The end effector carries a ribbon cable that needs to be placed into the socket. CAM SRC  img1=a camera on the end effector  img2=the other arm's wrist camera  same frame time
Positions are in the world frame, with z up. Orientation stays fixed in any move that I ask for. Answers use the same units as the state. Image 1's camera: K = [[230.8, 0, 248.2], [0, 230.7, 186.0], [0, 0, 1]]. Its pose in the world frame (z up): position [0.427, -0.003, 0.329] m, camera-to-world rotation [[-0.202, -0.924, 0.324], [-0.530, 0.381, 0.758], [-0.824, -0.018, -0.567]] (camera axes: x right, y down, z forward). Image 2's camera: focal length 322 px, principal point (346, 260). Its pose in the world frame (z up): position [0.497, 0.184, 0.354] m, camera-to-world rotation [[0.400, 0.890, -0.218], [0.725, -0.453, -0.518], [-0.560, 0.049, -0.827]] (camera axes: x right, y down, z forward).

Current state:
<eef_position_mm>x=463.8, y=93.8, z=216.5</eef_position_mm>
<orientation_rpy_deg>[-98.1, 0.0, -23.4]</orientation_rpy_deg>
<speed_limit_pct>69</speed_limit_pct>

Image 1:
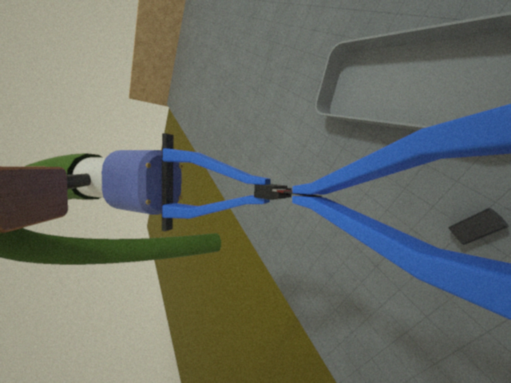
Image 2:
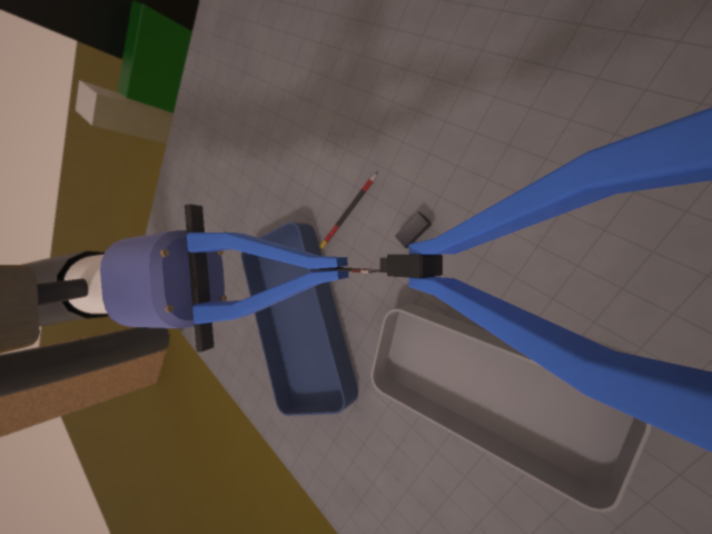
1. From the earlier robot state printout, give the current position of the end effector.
x=463.8, y=93.8, z=216.5
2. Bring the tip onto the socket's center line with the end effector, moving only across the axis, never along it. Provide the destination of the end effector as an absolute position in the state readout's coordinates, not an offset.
x=462.3, y=96.6, z=206.0
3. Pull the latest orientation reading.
[-98.1, 0.0, -23.4]
